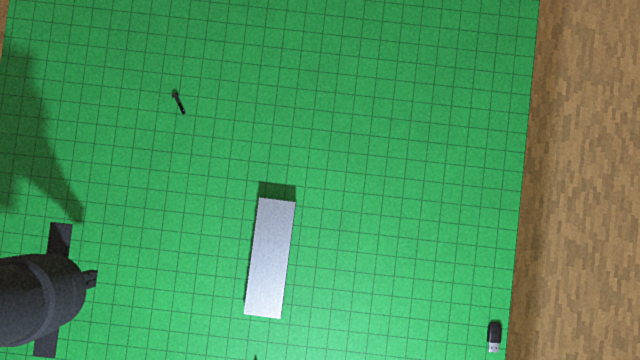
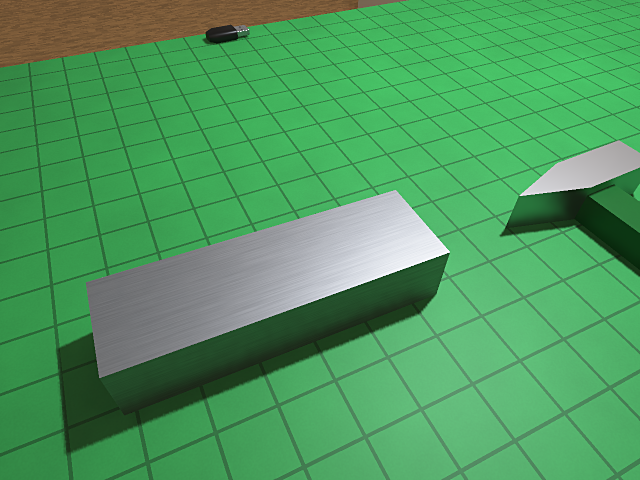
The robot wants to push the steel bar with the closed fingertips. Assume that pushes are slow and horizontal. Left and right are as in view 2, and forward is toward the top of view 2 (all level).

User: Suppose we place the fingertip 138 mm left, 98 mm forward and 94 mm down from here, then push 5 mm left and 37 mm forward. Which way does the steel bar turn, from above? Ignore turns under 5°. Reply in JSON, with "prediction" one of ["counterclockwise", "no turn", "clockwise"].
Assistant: {"prediction": "clockwise"}
